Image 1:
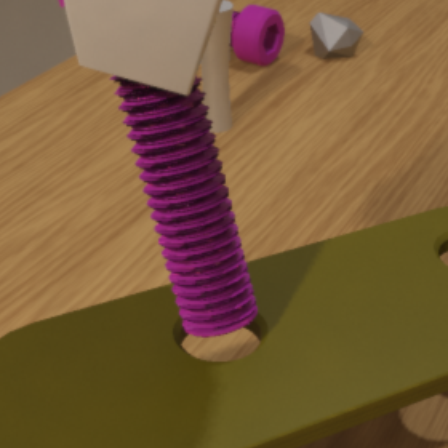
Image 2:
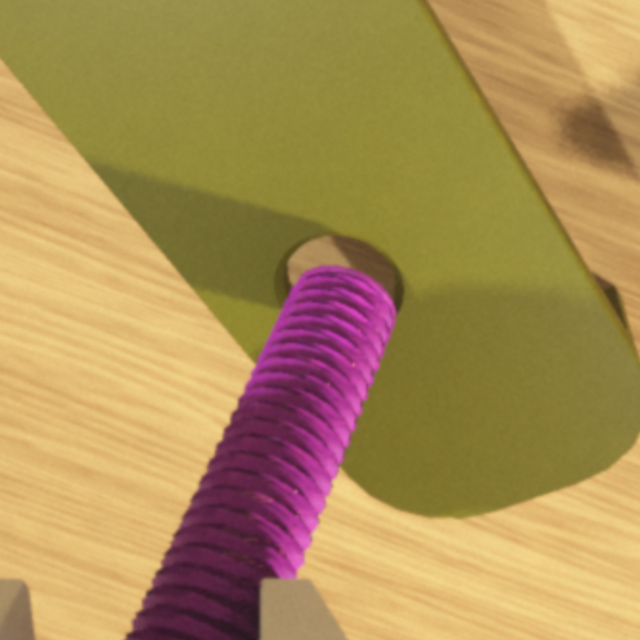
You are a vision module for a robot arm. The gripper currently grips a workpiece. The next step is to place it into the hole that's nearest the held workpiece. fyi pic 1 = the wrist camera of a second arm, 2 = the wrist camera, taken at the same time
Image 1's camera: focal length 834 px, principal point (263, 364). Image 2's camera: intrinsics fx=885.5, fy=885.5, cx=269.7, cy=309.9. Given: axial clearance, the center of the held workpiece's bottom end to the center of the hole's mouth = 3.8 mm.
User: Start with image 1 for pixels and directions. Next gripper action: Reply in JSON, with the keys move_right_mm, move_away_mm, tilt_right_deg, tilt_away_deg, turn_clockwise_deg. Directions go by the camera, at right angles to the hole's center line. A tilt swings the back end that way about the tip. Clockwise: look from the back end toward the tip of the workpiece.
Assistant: {"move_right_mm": -0.2, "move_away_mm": 1.6, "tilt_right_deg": 12, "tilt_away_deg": -14, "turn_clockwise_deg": 0}
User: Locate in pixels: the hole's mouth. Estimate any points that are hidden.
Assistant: (220, 330)
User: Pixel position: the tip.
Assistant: (221, 320)
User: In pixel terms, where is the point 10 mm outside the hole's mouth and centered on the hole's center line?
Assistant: (219, 291)
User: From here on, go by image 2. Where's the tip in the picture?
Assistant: (345, 301)
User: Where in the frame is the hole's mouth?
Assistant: (338, 289)
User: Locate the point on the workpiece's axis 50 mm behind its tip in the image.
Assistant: (210, 614)
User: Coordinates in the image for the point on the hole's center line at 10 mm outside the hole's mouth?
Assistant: (330, 326)
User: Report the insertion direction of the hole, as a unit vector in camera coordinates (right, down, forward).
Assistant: [0.18, -0.55, 0.82]
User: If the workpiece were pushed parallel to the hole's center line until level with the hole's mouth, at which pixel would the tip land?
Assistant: (348, 287)
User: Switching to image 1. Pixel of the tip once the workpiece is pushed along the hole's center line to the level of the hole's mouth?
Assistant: (221, 334)
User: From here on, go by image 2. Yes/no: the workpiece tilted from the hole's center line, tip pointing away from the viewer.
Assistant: no
